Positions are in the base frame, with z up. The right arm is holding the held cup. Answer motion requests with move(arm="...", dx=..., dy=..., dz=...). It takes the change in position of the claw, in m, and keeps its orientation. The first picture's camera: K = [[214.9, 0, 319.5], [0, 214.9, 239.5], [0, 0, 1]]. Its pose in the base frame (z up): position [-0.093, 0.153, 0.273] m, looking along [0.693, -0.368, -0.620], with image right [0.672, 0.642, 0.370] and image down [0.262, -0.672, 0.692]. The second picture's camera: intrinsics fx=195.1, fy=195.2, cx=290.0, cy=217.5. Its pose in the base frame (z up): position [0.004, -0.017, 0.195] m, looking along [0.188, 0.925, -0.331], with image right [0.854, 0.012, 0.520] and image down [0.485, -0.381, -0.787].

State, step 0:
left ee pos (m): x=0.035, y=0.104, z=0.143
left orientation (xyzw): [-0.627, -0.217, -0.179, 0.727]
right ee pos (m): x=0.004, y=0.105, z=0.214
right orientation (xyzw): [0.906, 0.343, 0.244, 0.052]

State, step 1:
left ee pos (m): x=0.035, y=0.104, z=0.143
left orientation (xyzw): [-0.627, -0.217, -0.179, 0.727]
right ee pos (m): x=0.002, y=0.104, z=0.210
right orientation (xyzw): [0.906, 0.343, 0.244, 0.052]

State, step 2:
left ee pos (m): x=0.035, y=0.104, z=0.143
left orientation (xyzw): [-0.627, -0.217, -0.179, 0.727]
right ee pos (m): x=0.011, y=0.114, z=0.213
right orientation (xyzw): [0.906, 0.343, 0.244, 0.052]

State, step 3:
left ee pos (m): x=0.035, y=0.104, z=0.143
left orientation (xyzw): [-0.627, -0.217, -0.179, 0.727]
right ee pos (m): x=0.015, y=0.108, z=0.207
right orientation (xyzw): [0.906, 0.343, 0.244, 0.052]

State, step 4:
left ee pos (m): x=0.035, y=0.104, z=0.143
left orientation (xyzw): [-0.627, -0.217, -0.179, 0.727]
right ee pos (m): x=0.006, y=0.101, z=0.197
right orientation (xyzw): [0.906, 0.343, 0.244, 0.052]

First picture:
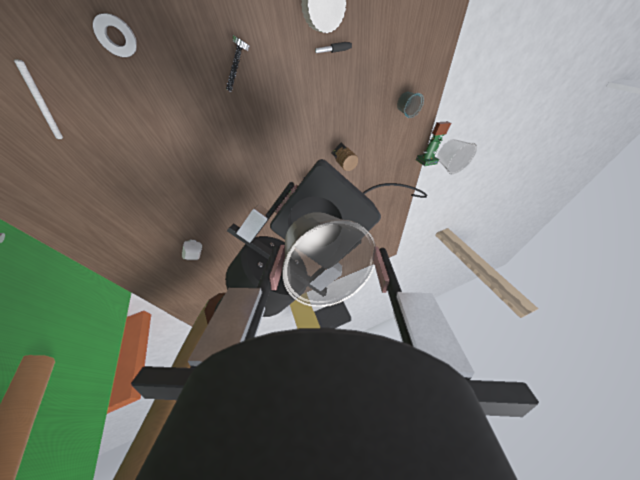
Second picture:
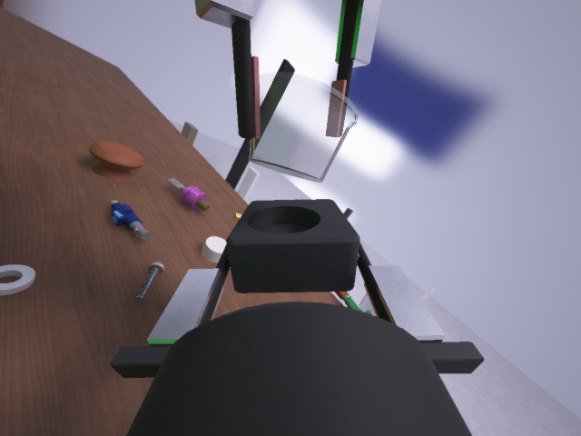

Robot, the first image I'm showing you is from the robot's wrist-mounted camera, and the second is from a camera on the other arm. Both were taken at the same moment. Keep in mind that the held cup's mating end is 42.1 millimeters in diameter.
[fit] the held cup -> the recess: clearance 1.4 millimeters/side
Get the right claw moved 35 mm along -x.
move(arm="right", dx=-0.035, dy=0.000, dz=0.000)
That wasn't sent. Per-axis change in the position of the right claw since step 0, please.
x=0.002, y=-0.004, z=-0.017
